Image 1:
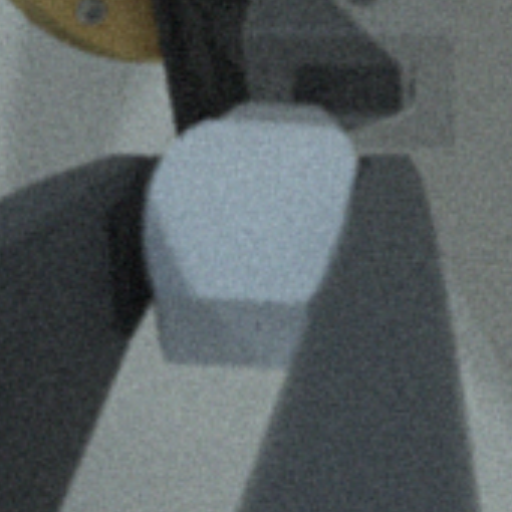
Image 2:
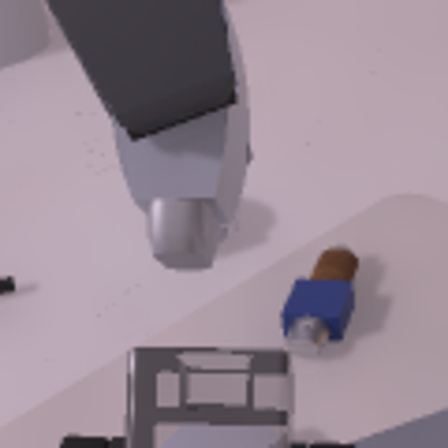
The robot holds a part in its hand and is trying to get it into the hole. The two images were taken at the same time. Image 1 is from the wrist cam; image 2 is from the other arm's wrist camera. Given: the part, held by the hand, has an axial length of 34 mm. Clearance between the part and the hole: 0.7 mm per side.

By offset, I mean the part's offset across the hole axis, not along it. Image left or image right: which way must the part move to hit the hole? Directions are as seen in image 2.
Image right
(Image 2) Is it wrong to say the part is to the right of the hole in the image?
Yes
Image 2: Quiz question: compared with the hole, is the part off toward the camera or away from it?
Toward it
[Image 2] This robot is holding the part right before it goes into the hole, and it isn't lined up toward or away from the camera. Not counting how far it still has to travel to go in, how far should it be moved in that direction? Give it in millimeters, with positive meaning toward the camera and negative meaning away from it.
-6.6 mm
